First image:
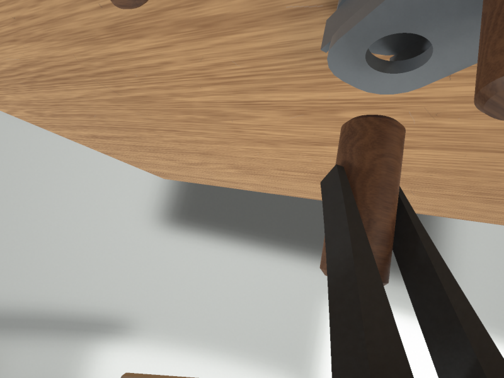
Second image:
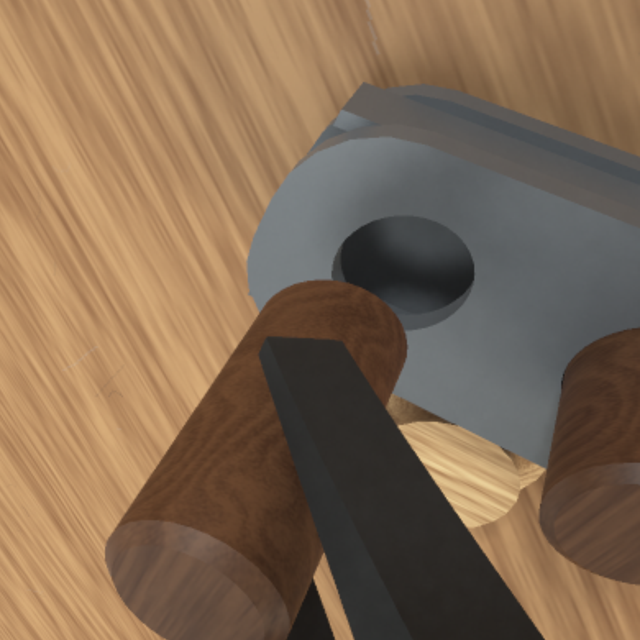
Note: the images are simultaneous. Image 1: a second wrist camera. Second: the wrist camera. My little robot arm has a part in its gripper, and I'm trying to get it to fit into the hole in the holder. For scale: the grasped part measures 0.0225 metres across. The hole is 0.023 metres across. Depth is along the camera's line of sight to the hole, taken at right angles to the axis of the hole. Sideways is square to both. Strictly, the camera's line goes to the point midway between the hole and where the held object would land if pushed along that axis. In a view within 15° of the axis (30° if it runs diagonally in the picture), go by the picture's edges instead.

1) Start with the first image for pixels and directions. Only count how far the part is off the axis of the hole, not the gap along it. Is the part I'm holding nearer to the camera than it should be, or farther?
It's farther than it should be.
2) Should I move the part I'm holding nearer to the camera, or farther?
I should move it nearer.
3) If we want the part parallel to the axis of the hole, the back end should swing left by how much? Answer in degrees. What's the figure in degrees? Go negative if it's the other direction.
1
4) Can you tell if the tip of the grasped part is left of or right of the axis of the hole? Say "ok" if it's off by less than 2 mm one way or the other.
Left
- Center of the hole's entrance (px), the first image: [397, 55]
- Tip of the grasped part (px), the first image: [372, 125]
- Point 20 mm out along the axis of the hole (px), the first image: [390, 103]
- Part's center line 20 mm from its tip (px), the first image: [365, 176]
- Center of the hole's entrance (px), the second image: [399, 275]
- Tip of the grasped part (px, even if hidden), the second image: [330, 336]
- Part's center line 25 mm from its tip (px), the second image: [278, 432]
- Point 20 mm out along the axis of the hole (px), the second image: [371, 333]
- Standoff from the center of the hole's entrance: 28.1 mm
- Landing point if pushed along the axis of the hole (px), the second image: [375, 255]
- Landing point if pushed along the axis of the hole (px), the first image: [382, 60]
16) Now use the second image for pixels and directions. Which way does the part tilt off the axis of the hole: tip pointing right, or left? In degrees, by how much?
0 degrees
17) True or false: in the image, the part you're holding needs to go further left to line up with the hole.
False
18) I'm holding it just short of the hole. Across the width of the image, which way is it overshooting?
To the left.
